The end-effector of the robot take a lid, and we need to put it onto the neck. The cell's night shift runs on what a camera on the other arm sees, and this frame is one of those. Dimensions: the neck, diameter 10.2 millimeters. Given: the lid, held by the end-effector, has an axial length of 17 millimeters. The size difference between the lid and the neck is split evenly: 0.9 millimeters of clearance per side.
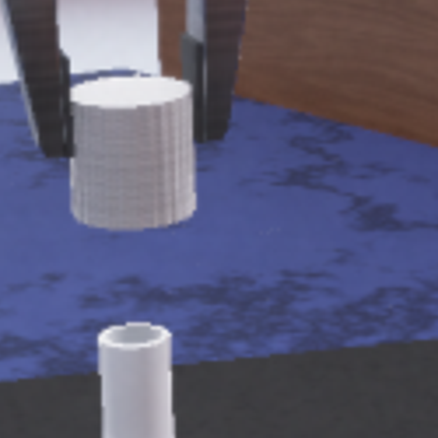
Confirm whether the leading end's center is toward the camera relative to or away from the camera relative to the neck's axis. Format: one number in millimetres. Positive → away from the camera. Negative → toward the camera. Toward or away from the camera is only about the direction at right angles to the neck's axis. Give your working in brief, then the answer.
Leading end at (134, 209), neck at (133, 335)
Gap along the axis ≈ 18.4 mm
Pushed straight on, it lands at (139, 332)
Its miss has a component of 2.0 px away from the camera
Scale that way ≈ 2.24 px/mm
Offset = 2.0 / 2.24 = 0.9 mm
So: 0.9

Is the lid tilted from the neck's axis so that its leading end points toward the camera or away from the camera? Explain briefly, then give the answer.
If it were straight, the lid would be seen about 76° from end-on
It's seen about 72° from end-on
Its tail end leans 76 - 72 = 4° toward the camera, so its leading end points away from the camera
So: Away

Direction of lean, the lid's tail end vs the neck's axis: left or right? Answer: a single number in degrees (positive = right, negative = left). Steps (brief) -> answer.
Leading end at (134, 209)
10 mm back along its center line: (130, 141)
If it were straight, that would be at (131, 140)
The difference has a component of 0.7 px left
At about 7.19 px/mm, that's 0.7 / 7.19 = 0.1 mm
Its tail end leans asin(0.1 / 10) = 1° that way, so its leading end points right
So: -1

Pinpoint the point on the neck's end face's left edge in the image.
(98, 336)

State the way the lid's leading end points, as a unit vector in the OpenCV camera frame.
[0.03, 0.92, 0.39]

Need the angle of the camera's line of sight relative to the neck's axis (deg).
71°
